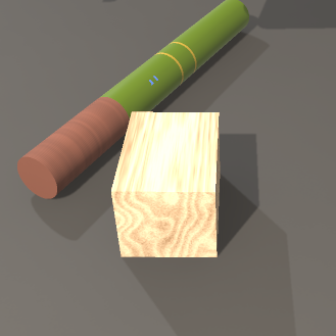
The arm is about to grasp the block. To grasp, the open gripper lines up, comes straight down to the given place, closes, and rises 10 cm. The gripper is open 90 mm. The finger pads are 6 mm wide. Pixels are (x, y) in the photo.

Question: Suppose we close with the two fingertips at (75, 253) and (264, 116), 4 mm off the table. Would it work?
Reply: No.
